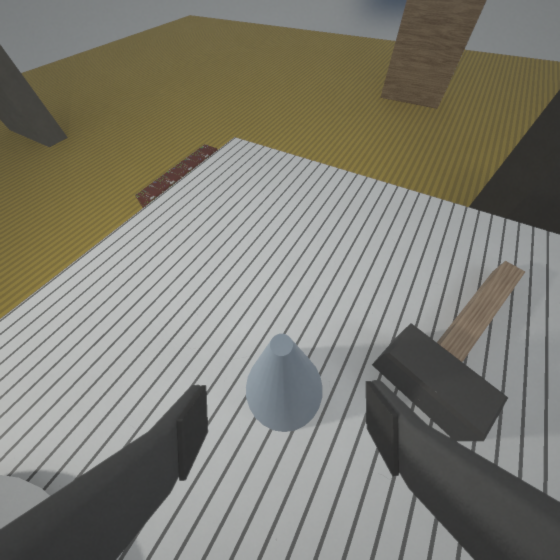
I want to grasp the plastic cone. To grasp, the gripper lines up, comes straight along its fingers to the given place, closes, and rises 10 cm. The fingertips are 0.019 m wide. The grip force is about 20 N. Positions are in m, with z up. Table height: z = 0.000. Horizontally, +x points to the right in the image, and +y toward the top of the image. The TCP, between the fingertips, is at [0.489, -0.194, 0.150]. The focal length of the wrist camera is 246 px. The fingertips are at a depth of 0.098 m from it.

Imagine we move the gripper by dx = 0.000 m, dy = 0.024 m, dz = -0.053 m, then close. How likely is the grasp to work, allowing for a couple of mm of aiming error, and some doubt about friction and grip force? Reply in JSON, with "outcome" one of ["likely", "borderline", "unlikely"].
{"outcome": "borderline"}

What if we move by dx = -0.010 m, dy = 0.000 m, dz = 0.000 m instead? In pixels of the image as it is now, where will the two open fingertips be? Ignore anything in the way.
[184, 408] and [341, 404]

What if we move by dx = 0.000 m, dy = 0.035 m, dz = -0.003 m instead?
[220, 328] and [350, 325]

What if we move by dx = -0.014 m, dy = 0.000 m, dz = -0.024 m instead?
[193, 414] and [323, 410]

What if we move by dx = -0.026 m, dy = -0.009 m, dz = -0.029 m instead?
[167, 436] and [299, 433]

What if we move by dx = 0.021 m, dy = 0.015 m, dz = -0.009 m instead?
[262, 373] and [399, 370]

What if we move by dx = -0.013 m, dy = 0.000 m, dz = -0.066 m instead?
[215, 420] and [316, 417]

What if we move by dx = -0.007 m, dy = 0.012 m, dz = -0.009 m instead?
[201, 381] and [340, 378]

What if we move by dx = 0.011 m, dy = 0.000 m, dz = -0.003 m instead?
[236, 409] and [389, 405]
